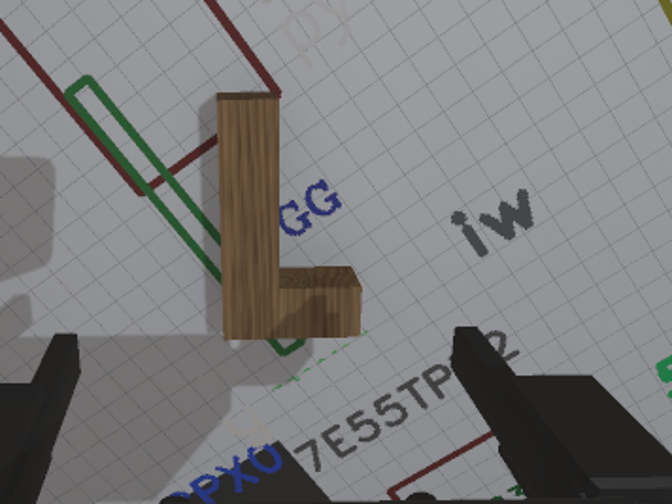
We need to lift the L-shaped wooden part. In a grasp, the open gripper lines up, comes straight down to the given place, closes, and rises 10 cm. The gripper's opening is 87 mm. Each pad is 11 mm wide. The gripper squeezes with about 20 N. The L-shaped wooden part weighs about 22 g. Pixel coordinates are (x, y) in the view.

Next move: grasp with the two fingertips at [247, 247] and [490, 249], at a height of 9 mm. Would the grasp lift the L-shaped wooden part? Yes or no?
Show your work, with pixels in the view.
Way in: a finger hits the L-shaped wooden part at [235, 244].
Answer: No
